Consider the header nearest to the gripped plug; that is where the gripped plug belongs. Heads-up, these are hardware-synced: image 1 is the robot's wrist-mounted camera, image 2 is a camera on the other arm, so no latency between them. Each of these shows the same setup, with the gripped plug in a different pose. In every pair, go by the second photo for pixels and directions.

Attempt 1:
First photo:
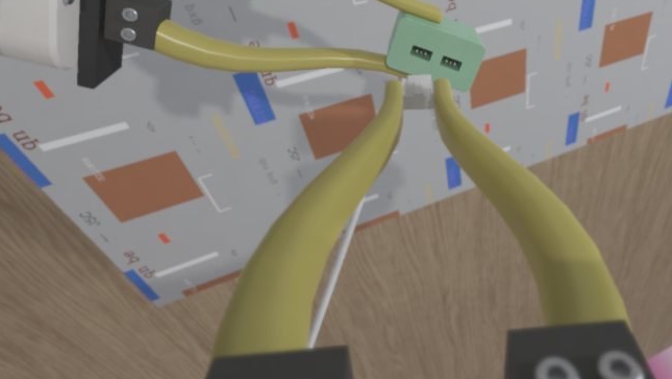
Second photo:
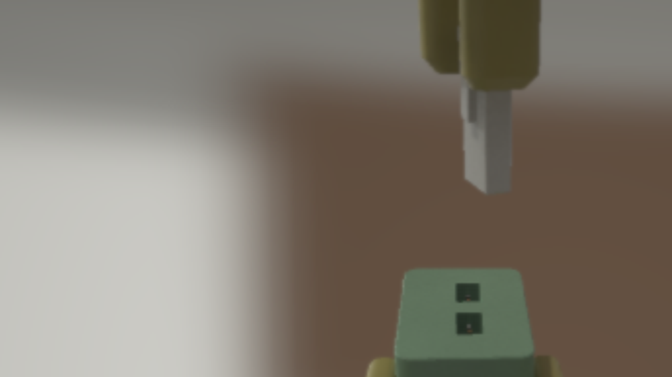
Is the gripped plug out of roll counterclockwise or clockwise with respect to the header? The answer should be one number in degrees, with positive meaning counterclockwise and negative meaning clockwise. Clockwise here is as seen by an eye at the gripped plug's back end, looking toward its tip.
+21
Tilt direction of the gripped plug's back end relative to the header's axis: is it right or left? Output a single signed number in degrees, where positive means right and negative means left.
0
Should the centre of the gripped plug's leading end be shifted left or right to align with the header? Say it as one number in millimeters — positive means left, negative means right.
+3.5
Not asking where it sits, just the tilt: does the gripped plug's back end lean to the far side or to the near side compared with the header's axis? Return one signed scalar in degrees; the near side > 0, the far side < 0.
+2
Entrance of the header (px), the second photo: [469, 323]
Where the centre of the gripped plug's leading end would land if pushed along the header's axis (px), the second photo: [489, 323]

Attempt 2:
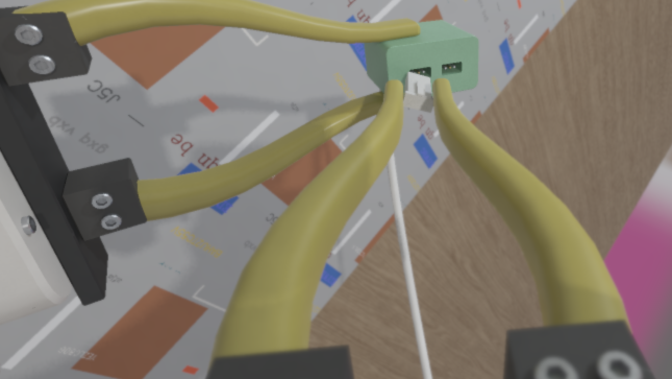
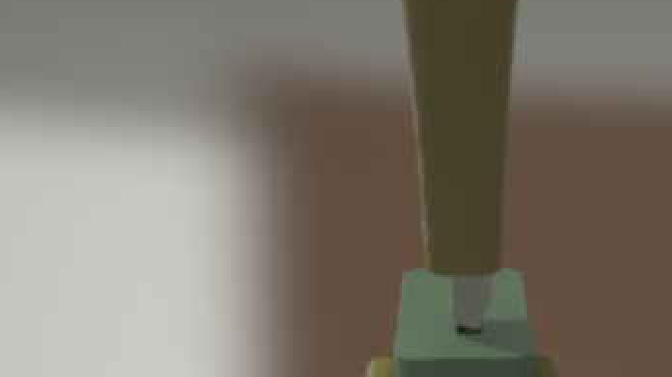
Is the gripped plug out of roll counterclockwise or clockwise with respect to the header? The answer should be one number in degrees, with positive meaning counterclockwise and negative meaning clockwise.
-18
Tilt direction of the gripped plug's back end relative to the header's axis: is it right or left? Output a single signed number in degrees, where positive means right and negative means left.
+1
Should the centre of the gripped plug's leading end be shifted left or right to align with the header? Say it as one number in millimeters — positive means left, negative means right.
+0.8
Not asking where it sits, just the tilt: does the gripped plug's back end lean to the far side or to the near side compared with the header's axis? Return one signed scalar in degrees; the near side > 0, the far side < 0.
+21
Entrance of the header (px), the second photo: [469, 323]
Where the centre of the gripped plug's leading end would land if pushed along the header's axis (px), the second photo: [473, 329]

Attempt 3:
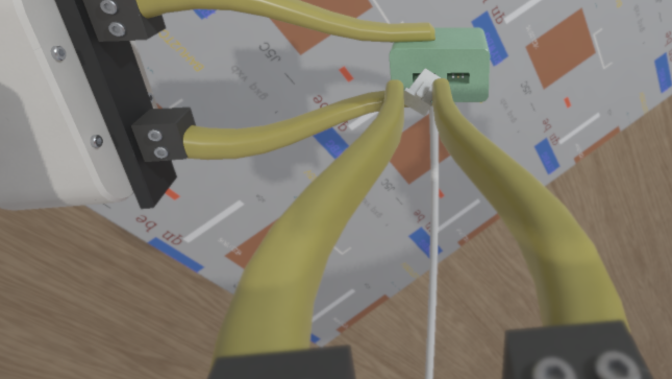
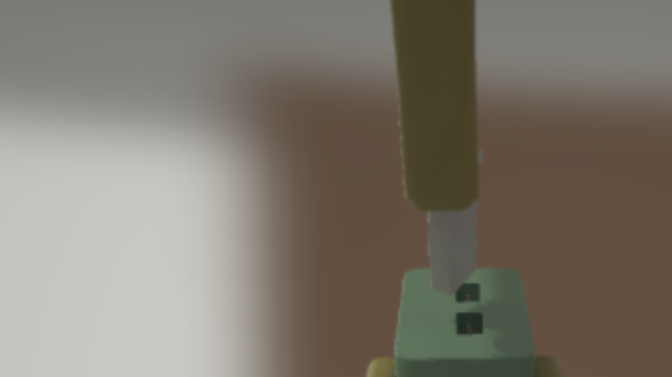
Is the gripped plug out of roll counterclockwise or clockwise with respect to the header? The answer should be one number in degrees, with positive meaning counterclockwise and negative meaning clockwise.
-29
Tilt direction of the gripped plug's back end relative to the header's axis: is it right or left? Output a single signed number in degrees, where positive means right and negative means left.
+1
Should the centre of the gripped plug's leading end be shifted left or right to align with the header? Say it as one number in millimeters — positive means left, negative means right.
-2.6
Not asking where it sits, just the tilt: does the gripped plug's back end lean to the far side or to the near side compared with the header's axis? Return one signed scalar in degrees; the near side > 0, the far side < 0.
+14
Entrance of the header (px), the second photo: [469, 323]
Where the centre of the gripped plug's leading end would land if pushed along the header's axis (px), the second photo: [454, 314]

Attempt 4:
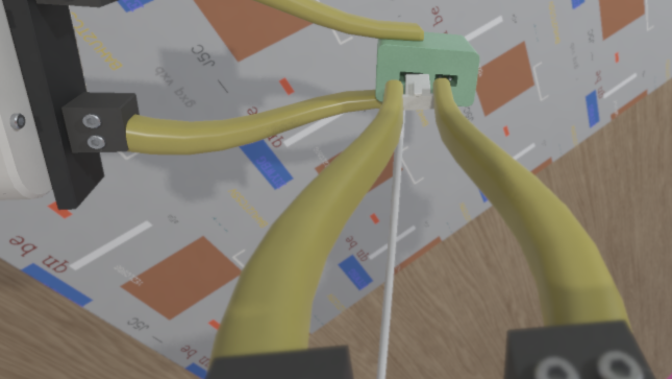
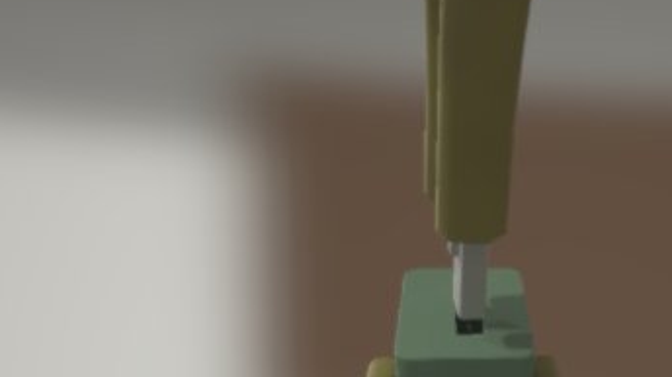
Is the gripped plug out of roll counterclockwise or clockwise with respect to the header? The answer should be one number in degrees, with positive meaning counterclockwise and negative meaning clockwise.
+7
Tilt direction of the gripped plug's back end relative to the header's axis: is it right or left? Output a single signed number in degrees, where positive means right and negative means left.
+4
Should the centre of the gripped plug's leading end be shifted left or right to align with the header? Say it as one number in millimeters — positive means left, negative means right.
-0.1
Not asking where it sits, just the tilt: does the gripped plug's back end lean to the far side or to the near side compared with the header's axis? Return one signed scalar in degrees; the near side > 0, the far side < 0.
+3
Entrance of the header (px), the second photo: [469, 323]
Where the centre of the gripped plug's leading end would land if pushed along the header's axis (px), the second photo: [468, 317]

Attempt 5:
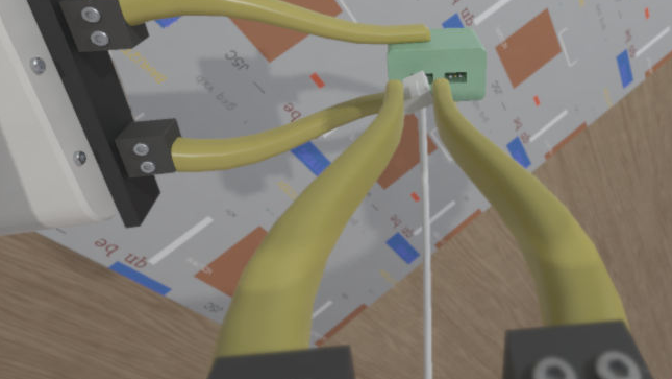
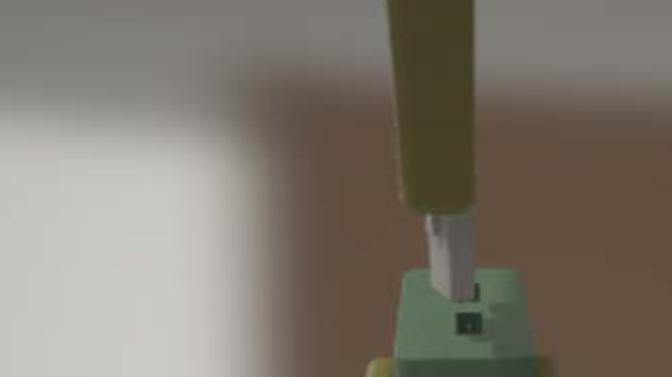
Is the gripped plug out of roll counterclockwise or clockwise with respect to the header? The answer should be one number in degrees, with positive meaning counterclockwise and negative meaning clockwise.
+23
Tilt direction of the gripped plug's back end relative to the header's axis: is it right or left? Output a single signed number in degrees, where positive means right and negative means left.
0
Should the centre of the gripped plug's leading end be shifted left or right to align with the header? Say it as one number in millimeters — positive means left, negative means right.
-2.7
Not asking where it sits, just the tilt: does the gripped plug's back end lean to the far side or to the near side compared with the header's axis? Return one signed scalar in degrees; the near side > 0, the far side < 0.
-2
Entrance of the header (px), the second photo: [469, 323]
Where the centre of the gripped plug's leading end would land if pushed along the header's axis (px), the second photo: [454, 330]

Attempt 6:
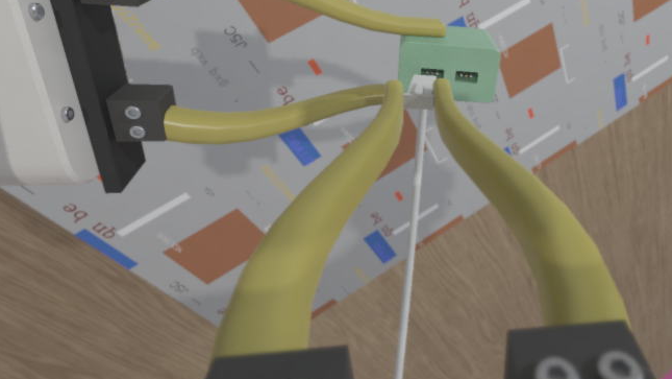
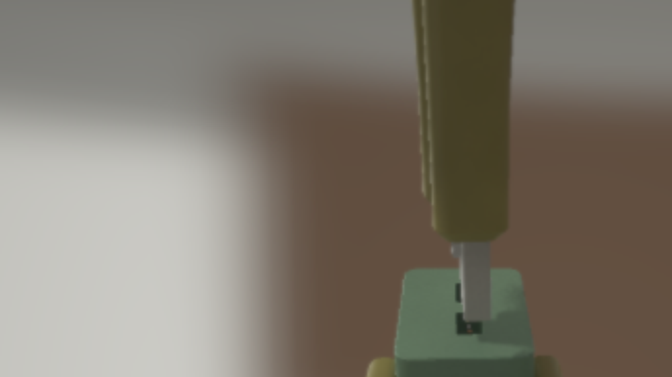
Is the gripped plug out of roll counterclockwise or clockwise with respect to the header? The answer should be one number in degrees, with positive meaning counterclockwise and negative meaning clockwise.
+3
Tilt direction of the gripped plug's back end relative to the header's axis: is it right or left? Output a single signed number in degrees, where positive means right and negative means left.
-1
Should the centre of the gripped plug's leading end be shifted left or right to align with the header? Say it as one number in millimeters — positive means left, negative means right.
+1.2
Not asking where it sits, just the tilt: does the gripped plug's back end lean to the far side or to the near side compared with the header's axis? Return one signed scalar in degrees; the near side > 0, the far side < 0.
+7
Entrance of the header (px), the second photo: [469, 323]
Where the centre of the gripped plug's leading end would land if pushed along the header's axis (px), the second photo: [476, 330]
